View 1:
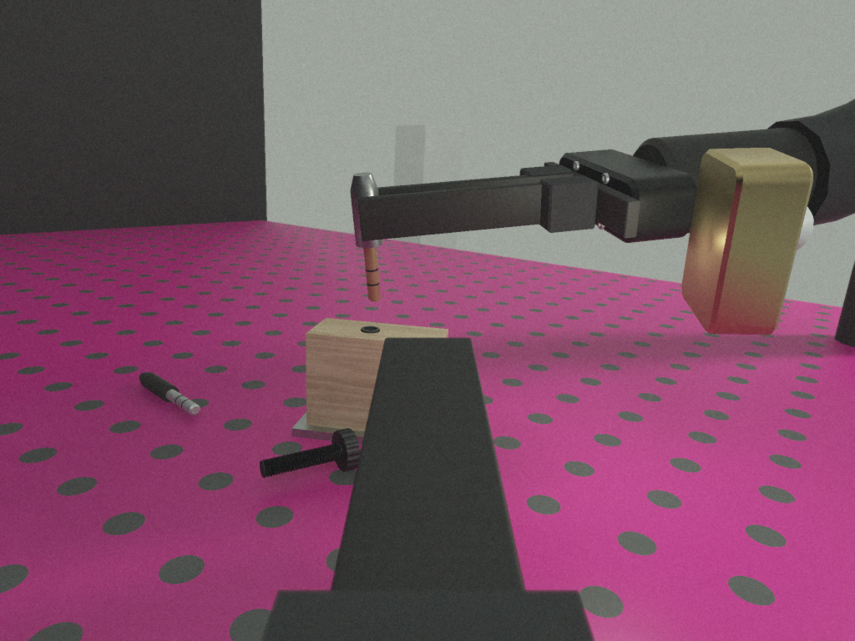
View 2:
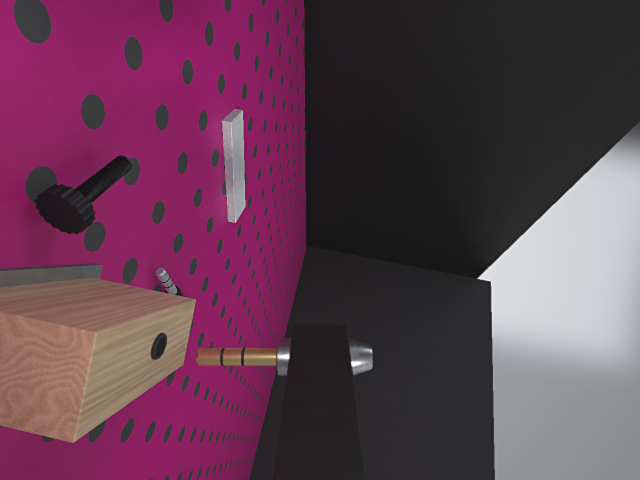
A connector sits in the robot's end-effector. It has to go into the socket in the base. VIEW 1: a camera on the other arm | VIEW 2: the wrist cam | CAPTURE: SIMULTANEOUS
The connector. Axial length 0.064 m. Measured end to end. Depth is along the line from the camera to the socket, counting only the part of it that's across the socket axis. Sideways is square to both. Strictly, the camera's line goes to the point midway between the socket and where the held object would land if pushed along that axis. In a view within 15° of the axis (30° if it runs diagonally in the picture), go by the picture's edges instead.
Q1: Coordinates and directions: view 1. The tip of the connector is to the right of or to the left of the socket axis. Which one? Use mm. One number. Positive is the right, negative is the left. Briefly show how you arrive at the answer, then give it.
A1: Tip at (374, 300), socket at (370, 328)
Gap along the axis ≈ 15.4 mm
Pushed straight in, it lands at (374, 328)
Its miss has a component of 3.7 px to the right
Scale that way ≈ 1.93 px/mm
Offset = 3.7 / 1.93 = 1.9 mm
So: 1.9
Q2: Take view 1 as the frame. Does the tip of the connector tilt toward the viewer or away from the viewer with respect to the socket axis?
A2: Away
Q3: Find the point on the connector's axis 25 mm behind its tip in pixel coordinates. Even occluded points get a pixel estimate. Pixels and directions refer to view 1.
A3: (370, 253)
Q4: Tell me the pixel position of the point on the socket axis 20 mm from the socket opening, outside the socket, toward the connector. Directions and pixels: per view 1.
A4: (371, 290)
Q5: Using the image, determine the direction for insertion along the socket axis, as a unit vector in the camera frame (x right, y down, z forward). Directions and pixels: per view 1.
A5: [-0.05, 0.96, 0.27]
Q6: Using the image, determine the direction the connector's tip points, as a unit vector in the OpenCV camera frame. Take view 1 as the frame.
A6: [0.05, 0.90, 0.43]
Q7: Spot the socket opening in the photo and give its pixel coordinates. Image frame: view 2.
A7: (160, 346)
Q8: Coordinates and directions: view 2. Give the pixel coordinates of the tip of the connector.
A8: (197, 356)
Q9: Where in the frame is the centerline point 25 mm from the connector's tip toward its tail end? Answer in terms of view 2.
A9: (265, 356)
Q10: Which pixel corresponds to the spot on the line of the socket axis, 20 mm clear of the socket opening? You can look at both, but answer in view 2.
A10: (211, 357)
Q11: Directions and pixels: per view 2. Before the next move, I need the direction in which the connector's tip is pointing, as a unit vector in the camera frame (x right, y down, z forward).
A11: [-1.00, 0.00, 0.00]
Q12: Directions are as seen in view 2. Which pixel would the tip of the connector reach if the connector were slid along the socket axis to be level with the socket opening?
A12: (158, 348)
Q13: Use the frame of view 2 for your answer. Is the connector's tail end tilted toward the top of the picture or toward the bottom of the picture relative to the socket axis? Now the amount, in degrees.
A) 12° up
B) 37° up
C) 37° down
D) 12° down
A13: A
